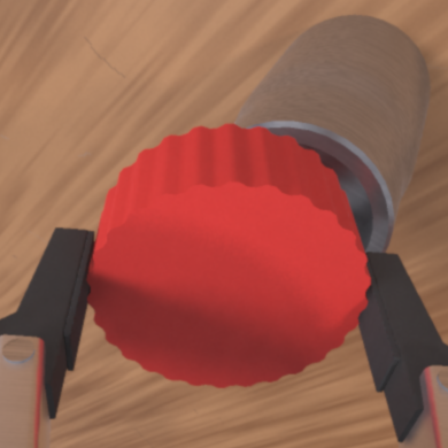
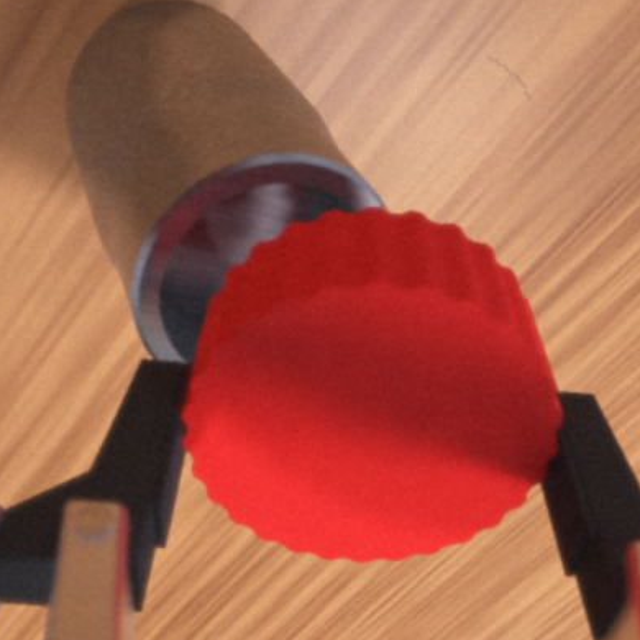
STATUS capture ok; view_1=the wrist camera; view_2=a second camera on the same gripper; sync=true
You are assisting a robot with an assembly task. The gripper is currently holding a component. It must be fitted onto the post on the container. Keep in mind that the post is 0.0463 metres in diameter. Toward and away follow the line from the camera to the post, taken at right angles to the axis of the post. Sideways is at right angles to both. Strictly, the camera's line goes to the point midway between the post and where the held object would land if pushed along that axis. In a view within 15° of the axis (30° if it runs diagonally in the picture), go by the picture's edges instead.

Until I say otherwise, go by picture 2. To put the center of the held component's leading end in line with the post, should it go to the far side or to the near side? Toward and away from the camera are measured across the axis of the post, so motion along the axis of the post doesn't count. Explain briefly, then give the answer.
Picture 2: leading end at (365, 363), post at (273, 293)
Picture 1: leading end at (223, 238), post at (287, 219)
Let g be the gap along the axis, d the offset away from picture 2's camera, and s the offset to the right in picture 2
s ≈ 7.0 mm
In picture 2 it looks 16.3 mm out along the axis: 0.6 g + 0.8 d - 0.04 s = 16.3
In picture 1 it looks 9.2 mm out along the axis: 0.57 g - 0.63 d + 0.53 s = 9.2
Solving: g = 17.8 mm, d = 7.4 mm
=> Near side
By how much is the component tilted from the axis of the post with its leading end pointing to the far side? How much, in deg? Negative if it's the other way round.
11
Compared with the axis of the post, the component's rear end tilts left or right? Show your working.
Leading end at (365, 363)
10 mm back along its center line: (367, 404)
If it were straight, that would be at (391, 403)
The difference has a component of 21.0 px left
At about 6.81 px/mm, that's 21.0 / 6.81 = 3.1 mm
Its rear end leans asin(3.1 / 10) = 18° that way, so its leading end points right
=> Left
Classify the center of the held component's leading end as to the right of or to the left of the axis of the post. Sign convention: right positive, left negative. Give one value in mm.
7.0
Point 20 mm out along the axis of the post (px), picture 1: (262, 269)
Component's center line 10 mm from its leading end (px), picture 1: (225, 270)
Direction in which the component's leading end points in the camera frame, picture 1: [0.03, -0.69, 0.72]
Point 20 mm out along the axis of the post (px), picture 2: (313, 365)
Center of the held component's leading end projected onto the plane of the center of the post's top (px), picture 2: (326, 301)
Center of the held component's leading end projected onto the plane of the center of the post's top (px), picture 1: (249, 197)
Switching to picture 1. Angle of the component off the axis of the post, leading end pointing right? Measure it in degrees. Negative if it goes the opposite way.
-20
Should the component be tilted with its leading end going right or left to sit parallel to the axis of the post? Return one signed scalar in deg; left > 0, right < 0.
-20
